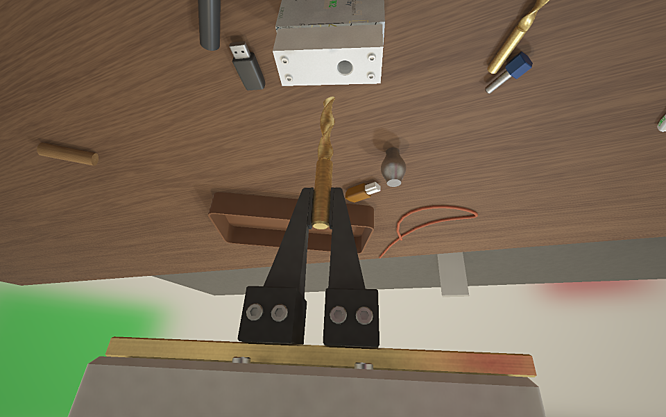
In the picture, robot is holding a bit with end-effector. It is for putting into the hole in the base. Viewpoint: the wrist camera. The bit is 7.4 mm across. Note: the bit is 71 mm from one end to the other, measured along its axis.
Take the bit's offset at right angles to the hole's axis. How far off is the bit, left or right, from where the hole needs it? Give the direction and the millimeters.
7.0 mm left

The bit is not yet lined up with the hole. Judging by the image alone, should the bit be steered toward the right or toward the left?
Toward the right
